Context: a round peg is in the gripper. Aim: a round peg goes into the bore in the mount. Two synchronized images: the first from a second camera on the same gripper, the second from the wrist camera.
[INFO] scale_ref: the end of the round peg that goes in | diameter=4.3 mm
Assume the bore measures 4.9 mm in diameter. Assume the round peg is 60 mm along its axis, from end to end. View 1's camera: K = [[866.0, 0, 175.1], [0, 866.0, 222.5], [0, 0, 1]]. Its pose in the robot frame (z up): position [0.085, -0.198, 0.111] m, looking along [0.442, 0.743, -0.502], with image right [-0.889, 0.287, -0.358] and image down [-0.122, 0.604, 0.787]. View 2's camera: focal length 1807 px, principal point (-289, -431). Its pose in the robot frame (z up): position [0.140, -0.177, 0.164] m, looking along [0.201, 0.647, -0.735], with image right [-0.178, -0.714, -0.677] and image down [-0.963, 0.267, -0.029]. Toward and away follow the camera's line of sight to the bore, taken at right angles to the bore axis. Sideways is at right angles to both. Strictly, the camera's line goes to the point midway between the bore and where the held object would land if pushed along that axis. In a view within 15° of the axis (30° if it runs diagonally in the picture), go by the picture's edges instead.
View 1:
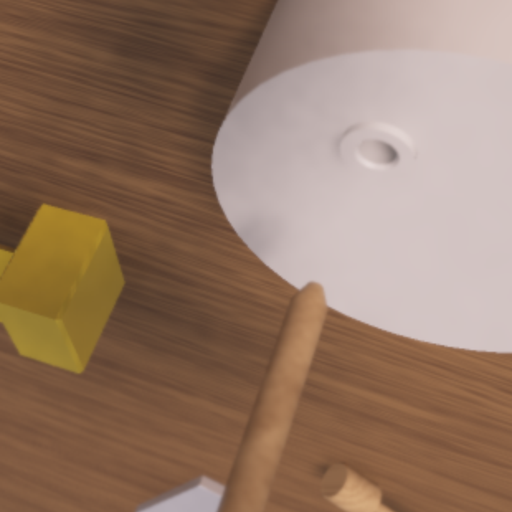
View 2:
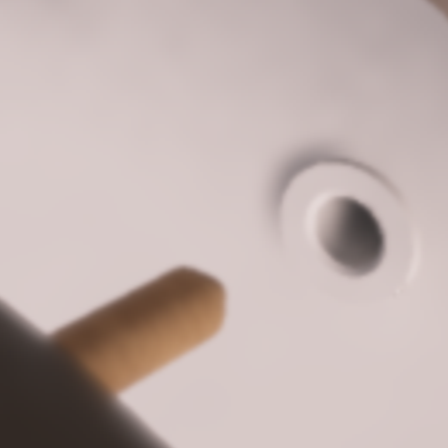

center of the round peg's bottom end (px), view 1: (315, 286)
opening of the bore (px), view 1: (376, 154)
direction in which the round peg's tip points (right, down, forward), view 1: [0.36, -0.79, 0.50]
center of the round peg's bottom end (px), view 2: (212, 291)
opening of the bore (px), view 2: (345, 233)
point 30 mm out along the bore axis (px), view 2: (126, 359)
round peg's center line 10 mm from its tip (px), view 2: (128, 339)
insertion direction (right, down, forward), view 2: [0.68, 0.03, 0.74]
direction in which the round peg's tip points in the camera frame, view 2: [0.68, 0.03, 0.74]
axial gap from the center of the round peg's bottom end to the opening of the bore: 2.16 cm
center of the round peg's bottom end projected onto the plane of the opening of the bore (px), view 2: (359, 209)
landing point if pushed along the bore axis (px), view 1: (362, 145)
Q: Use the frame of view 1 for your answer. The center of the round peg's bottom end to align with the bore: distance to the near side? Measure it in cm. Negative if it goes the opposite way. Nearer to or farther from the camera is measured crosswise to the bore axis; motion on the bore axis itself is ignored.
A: -0.09
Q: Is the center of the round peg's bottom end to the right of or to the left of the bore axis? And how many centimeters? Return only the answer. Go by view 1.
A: left, 0.20 cm
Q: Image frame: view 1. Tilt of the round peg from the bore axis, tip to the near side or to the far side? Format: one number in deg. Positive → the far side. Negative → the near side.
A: 0
